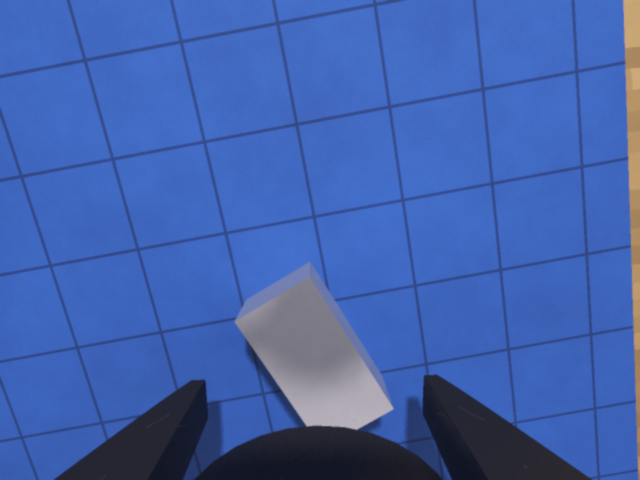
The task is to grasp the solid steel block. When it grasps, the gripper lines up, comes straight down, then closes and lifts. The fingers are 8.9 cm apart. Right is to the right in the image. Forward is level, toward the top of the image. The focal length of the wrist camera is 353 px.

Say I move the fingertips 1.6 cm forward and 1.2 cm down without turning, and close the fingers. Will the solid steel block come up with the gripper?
Yes.

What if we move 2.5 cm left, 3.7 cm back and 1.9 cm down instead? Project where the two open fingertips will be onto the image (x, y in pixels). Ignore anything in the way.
(169, 443) and (355, 439)

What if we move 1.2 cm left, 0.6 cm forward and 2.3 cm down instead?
(195, 356) and (383, 352)

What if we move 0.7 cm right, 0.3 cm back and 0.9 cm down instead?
(228, 392) and (431, 387)
